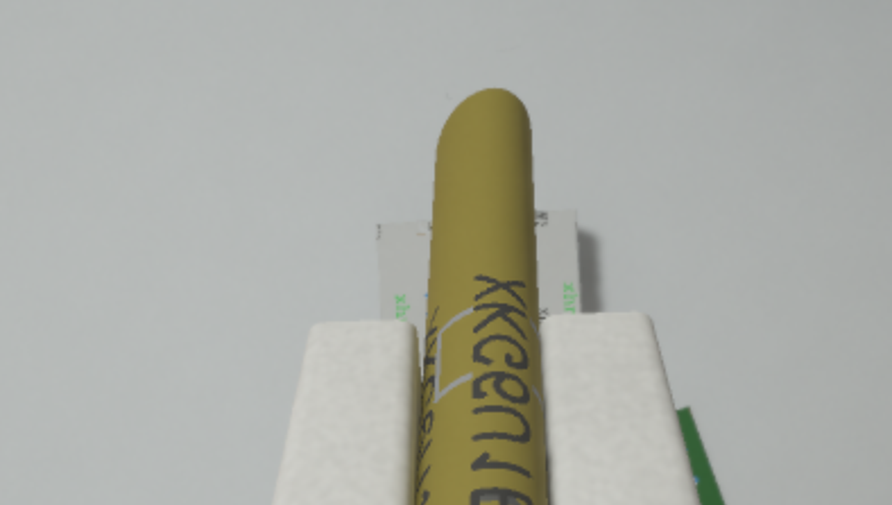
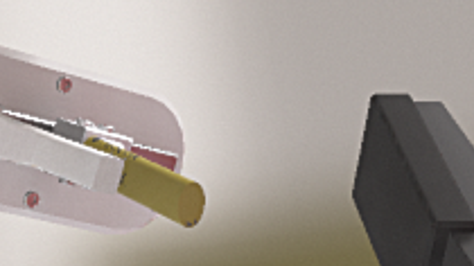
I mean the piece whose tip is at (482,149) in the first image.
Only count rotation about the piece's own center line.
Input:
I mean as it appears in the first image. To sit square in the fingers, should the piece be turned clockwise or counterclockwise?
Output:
counterclockwise
